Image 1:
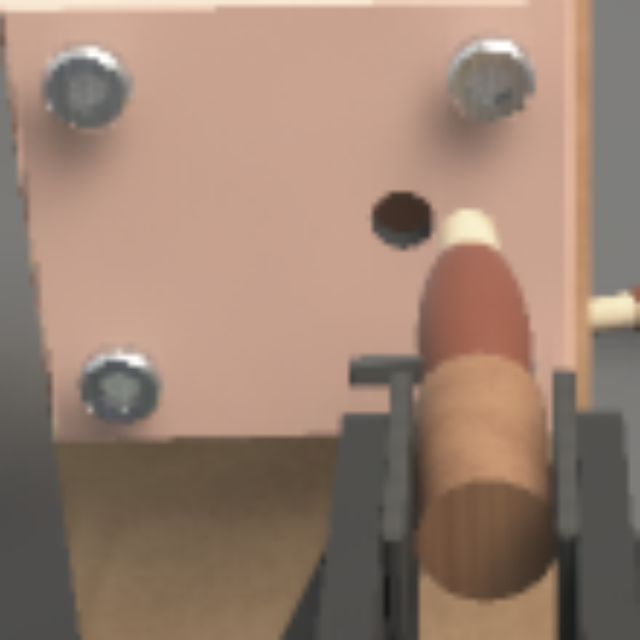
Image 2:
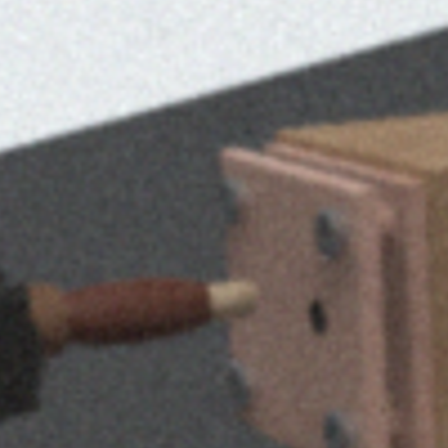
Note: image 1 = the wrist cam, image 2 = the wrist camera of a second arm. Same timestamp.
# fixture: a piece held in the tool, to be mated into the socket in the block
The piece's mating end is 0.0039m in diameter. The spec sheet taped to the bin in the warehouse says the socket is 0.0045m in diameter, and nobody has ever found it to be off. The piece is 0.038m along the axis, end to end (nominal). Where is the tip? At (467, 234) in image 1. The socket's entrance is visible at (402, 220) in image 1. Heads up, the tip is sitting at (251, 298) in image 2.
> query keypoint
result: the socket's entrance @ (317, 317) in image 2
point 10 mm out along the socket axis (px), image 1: (400, 291)
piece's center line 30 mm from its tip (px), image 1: (482, 468)
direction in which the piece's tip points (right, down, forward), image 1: [-0.05, -0.57, 0.82]
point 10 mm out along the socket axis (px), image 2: (238, 328)
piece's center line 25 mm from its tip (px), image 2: (41, 321)
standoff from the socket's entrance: 10.3 mm
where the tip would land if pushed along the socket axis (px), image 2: (333, 287)
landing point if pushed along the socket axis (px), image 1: (466, 163)
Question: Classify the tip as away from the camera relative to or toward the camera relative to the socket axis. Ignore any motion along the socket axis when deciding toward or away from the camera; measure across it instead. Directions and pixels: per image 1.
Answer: toward
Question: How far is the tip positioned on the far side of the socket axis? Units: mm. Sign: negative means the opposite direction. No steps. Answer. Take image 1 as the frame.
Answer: -4.4
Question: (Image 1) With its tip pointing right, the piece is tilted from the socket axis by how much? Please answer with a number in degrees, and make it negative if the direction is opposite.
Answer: -1.3
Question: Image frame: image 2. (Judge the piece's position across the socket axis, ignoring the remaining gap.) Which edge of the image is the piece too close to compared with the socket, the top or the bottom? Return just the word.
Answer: top
